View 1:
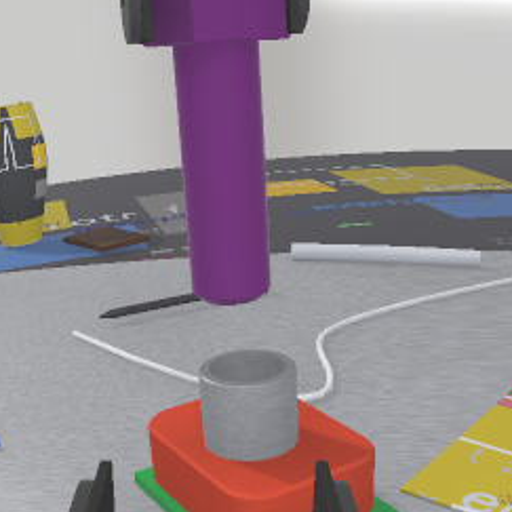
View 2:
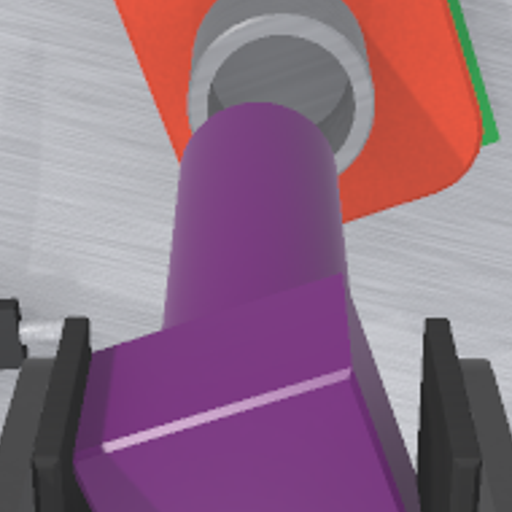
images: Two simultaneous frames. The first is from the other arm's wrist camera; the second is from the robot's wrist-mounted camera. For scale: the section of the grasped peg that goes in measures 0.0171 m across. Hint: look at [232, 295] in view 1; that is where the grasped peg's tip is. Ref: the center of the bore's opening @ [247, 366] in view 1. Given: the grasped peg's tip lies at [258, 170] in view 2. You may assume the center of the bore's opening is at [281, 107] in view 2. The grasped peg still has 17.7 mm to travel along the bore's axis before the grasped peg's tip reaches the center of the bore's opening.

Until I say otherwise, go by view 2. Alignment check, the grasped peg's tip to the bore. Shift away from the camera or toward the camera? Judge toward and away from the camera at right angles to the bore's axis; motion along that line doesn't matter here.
toward
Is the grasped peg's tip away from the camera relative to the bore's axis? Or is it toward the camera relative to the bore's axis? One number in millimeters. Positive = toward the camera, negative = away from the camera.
-1.2
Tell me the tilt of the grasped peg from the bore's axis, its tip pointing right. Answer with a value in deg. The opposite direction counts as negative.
0
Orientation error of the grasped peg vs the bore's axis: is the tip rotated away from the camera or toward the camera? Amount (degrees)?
toward, 1°
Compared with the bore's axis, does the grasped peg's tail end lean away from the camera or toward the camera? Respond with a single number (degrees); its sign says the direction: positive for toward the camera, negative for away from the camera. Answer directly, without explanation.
-1
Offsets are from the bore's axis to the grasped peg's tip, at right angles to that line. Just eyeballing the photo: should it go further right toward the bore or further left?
It should go further right.
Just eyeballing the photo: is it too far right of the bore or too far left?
It's too far left.
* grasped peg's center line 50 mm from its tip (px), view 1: [216, 64]
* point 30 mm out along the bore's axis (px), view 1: [239, 238]
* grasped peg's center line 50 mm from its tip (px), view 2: [257, 394]
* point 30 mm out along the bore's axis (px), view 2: [284, 201]
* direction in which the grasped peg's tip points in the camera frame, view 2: [0.00, -0.49, 0.87]
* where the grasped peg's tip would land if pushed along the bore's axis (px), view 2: [258, 117]
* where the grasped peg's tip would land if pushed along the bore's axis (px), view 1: [236, 370]
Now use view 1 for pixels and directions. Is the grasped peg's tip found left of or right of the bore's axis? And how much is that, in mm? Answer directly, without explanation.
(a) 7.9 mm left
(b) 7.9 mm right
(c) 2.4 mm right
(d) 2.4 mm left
d
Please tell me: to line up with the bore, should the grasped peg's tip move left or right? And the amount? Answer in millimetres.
right, 2.4 mm
